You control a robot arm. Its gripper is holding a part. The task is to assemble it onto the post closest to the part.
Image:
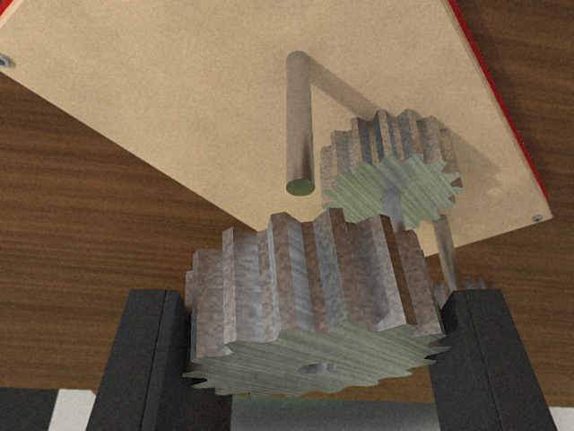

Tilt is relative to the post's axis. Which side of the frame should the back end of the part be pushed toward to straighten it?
Left
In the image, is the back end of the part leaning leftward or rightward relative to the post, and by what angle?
Rightward, 5°
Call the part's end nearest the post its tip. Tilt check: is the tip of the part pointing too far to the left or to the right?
left
